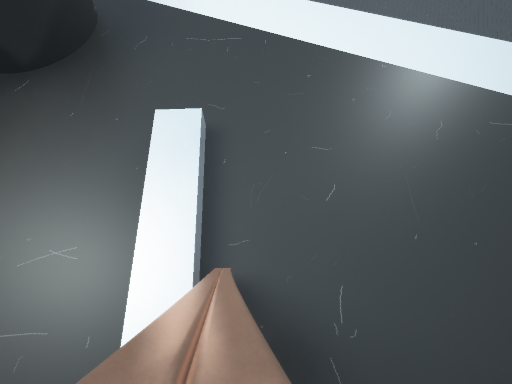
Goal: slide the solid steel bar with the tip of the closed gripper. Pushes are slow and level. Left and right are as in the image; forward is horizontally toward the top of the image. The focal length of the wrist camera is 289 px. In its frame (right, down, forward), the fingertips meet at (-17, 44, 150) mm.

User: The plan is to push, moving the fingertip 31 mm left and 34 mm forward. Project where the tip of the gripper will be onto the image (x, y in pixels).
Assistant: (171, 215)

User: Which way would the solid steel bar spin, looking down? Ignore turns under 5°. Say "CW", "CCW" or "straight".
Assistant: CW

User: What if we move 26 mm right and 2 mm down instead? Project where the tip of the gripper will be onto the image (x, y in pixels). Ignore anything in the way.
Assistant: (271, 276)

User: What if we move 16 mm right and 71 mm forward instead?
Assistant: (254, 161)

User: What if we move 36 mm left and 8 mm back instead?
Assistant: (150, 292)
